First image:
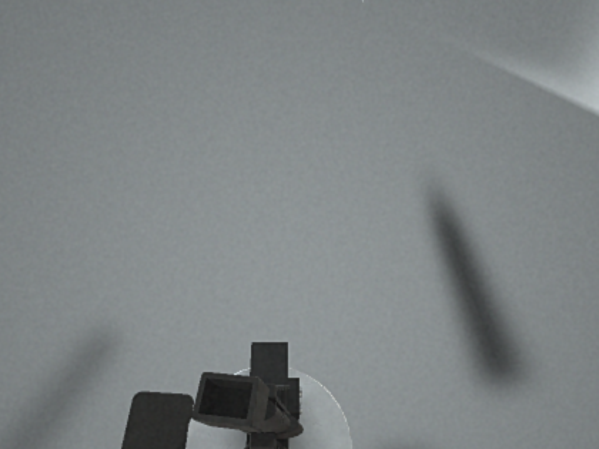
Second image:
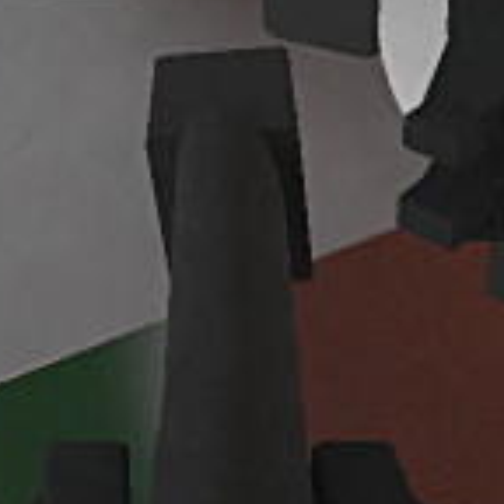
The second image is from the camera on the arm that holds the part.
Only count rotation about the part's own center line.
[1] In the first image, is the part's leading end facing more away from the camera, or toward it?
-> Toward
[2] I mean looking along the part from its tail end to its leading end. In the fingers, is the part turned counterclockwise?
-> Yes
